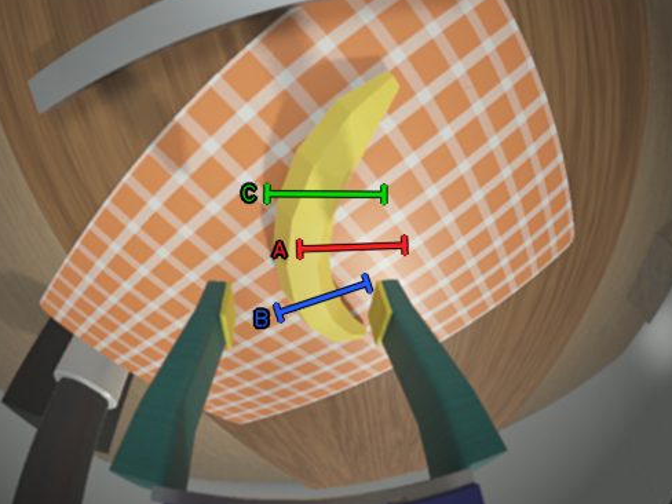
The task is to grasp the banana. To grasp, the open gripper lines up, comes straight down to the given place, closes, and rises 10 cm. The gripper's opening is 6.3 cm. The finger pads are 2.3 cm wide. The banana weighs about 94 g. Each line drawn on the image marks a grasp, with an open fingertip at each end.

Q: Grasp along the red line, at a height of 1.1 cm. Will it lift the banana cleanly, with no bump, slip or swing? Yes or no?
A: No
